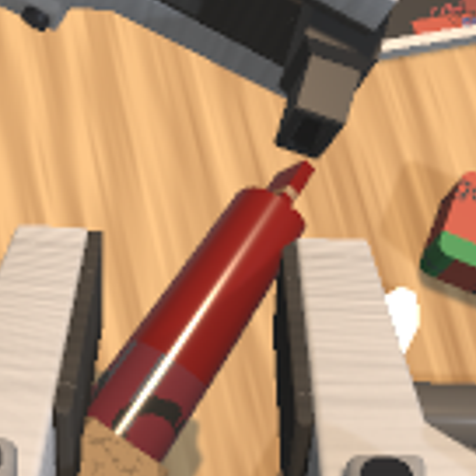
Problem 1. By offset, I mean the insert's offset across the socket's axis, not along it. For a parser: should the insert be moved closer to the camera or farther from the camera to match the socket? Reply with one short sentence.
It should be moved closer to the camera.

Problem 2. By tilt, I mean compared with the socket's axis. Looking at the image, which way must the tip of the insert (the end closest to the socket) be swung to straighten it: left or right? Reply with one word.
left

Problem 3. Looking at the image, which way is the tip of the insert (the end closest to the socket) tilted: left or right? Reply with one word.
right

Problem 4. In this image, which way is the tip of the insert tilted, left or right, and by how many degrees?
Right, 16 degrees

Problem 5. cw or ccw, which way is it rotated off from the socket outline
cw

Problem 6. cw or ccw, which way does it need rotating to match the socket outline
ccw

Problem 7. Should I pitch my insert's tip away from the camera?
No.

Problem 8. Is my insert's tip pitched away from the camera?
Yes.
